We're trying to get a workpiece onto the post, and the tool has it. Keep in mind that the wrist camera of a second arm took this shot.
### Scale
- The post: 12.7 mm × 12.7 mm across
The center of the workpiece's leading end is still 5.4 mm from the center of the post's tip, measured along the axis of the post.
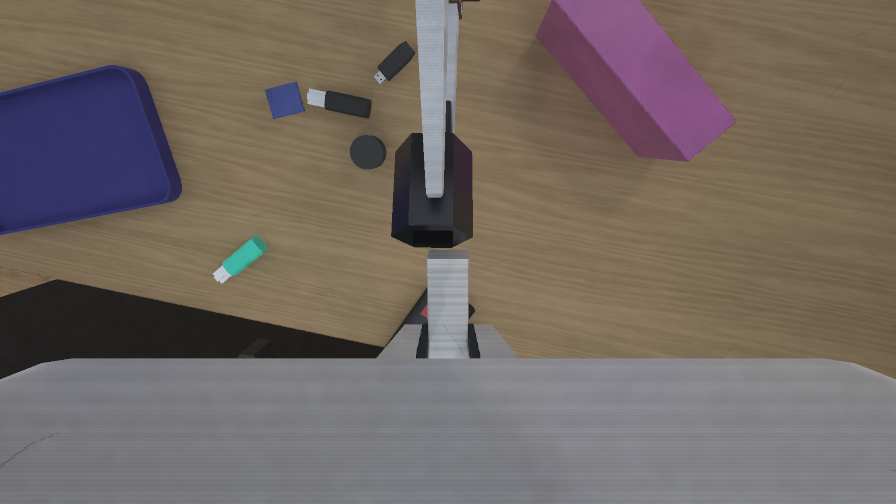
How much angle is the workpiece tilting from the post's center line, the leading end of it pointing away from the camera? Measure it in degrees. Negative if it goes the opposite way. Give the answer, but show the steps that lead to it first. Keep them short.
If it were straight, the workpiece would be seen about 80° from end-on
It's seen about 109° from end-on
Its back end leans 109 - 80 = 29° farther from the camera, so its leading end points closer to the camera
Final answer: -29
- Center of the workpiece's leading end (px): (432, 237)
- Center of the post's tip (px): (448, 254)
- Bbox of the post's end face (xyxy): [426, 250, 469, 258]
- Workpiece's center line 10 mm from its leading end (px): (432, 207)
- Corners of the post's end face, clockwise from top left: (428, 250), (467, 250), (469, 258), (426, 258)
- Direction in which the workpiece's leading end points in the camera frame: [-0.01, 0.96, -0.29]
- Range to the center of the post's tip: 12.7 cm
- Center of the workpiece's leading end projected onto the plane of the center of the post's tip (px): (432, 254)
